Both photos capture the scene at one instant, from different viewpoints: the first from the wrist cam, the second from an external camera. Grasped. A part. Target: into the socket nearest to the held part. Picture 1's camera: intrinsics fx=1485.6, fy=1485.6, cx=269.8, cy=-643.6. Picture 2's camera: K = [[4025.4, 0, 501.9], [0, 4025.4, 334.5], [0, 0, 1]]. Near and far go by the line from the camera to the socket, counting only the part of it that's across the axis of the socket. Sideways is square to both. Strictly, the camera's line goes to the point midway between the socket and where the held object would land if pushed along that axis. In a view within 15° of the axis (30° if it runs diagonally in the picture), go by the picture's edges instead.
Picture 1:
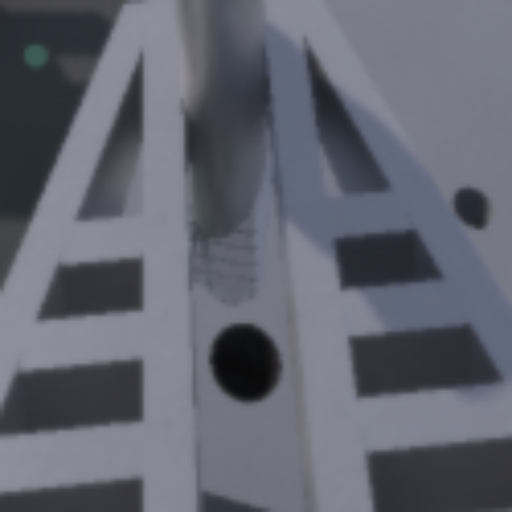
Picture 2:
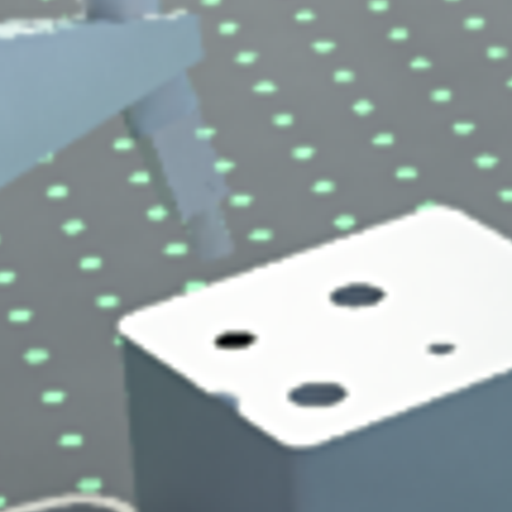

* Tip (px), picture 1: [233, 271]
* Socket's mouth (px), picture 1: [245, 362]
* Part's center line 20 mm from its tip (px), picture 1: [229, 177]
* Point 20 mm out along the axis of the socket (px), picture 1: [294, 250]
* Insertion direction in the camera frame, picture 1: [-0.24, 0.85, 0.47]
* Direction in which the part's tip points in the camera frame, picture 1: [0.00, 0.79, 0.61]
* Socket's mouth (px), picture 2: [235, 340]
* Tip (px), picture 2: [215, 253]
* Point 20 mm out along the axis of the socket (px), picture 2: [226, 226]
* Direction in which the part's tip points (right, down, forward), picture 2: [0.31, 0.87, 0.39]
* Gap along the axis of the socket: 13 mm
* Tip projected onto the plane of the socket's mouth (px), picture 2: [221, 329]
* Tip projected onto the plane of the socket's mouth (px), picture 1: [203, 345]
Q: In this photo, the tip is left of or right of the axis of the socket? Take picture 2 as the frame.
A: Left
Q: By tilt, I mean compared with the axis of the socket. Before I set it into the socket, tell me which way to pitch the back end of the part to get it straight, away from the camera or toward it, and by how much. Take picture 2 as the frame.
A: Toward the camera by 5°
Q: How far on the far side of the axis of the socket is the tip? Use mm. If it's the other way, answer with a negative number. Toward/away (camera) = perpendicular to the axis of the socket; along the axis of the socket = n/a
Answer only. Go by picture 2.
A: 4
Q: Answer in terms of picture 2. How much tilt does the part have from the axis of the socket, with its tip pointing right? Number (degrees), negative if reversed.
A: 15
